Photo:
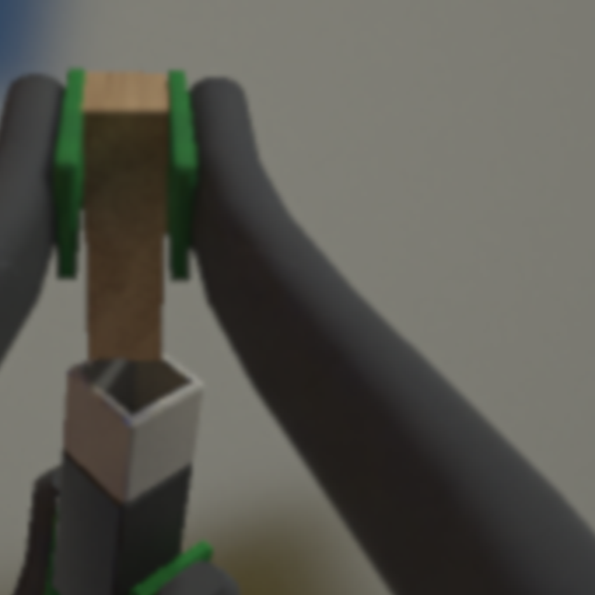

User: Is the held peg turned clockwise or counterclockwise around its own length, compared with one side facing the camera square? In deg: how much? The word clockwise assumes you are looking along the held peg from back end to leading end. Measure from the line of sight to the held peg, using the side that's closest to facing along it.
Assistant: 0°
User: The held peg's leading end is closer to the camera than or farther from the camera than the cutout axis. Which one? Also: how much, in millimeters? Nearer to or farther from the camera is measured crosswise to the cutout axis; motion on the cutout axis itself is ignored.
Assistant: farther, 3.8 mm
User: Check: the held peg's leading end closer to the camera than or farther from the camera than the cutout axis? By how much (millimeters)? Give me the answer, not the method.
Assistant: farther, 3.8 mm
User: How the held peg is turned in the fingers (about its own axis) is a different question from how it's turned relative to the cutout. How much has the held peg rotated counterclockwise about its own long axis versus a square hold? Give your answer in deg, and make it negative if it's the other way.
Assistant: 0
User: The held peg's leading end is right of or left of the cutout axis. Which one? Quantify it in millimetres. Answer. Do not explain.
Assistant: left, 1.9 mm
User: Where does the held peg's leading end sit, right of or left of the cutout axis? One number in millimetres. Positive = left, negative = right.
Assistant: 1.9
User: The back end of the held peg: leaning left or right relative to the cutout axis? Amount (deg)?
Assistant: left, 4°
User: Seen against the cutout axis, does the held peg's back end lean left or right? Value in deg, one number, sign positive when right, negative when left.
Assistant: -4
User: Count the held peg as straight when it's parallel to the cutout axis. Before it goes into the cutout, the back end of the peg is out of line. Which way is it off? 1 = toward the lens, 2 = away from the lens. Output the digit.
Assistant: 1
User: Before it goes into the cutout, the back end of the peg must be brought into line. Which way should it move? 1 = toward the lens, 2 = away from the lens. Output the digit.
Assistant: 2
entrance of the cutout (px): (135, 375)
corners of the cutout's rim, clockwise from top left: (79, 369), (138, 340), (192, 381), (132, 414)
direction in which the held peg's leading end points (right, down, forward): [0.00, 0.89, 0.46]
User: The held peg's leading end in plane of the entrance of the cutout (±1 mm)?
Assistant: no
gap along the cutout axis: 3.3 mm
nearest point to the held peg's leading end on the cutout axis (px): (137, 354)
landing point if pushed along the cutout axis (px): (123, 355)
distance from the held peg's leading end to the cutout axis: 4.3 mm
